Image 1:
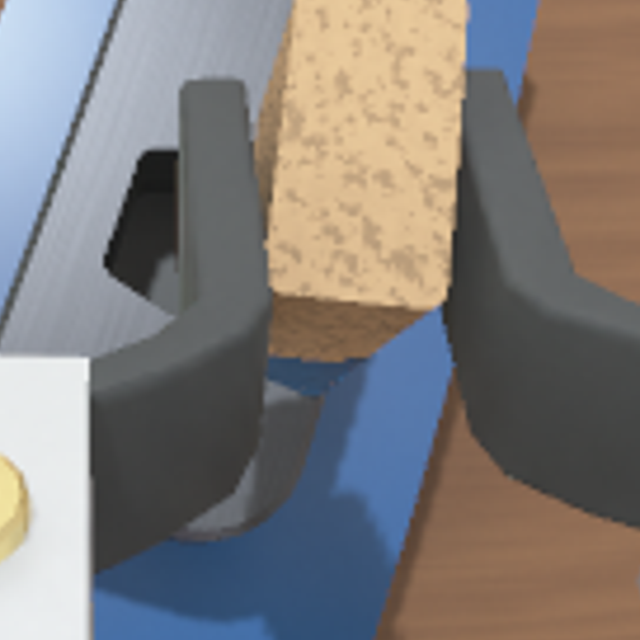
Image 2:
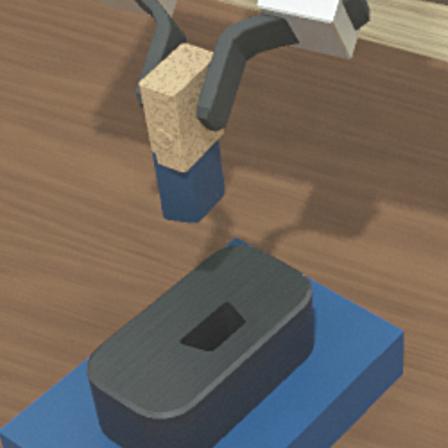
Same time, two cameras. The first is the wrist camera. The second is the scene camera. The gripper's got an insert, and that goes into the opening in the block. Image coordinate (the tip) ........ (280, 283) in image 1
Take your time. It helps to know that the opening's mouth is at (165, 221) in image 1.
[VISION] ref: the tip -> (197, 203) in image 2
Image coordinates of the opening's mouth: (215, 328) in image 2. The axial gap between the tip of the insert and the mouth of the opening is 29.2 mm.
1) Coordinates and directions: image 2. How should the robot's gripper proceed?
Twist the insert 9.3° clockwise, as seen from its tail end. Shift the insert 0.6 mm right and 13.9 mm toward the camera. Then push it straight in.
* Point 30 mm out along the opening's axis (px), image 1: (179, 132)
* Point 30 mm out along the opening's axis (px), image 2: (204, 240)
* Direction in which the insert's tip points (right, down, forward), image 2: [-0.05, 0.70, 0.72]
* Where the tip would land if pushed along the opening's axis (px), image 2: (208, 289)
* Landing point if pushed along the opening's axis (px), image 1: (246, 340)
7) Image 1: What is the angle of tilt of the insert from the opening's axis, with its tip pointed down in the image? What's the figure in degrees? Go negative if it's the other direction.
0.2
